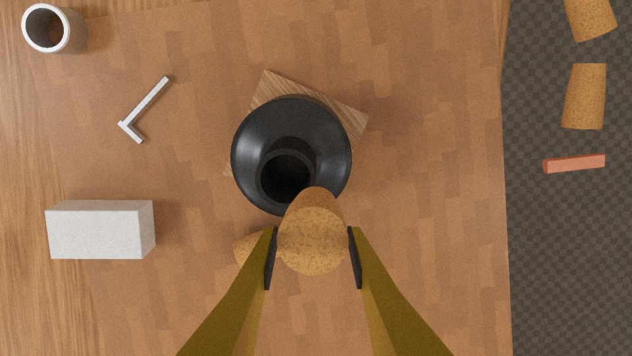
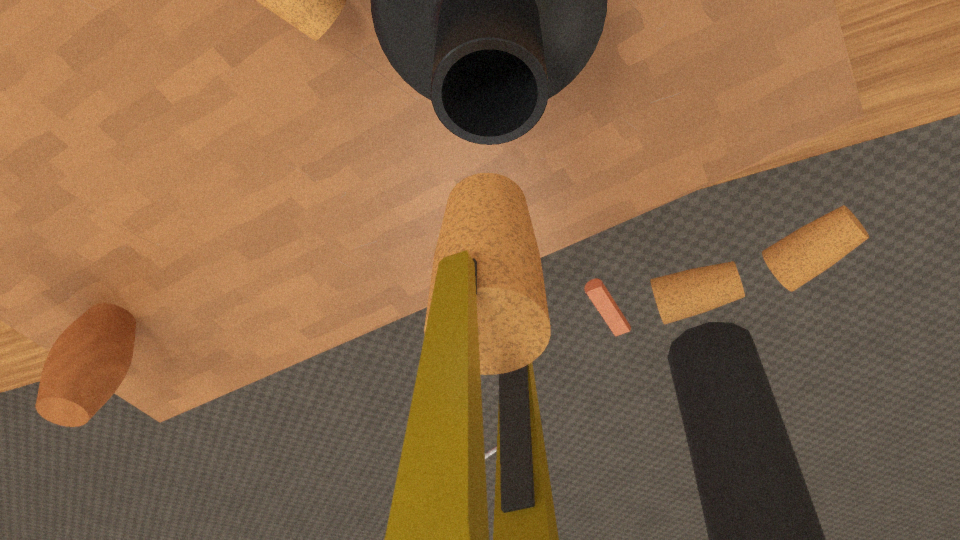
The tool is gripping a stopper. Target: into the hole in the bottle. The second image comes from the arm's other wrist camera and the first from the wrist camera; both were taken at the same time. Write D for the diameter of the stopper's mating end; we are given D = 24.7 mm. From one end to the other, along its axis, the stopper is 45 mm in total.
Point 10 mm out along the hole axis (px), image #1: [284, 183]
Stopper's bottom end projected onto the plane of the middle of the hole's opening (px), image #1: [315, 193]
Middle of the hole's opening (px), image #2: [489, 95]
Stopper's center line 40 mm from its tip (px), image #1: [312, 237]
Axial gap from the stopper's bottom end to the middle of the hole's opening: 26 mm
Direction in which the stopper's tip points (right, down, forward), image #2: [0.00, -0.67, 0.75]
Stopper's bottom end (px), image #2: [486, 205]
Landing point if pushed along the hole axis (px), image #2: [486, 149]
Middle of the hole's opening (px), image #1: [285, 179]

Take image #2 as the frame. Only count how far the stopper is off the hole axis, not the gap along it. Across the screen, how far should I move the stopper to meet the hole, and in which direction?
1 mm to the right

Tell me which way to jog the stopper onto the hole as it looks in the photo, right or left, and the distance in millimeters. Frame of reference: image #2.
Right, 1 millimeter
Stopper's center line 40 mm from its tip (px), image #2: [487, 317]
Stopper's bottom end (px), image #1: [315, 207]

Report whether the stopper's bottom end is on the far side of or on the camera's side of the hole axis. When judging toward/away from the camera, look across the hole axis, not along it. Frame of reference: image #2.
Far side

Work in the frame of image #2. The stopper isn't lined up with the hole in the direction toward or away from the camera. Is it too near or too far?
Too far

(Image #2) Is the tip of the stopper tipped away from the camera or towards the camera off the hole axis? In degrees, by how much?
Away, 1°

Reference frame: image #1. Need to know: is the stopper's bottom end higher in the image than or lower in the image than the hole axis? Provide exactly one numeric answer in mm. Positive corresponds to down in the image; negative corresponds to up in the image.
7

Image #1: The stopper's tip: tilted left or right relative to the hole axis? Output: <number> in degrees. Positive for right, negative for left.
1

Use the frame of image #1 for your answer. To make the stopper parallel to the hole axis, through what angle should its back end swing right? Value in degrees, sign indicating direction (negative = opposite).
1
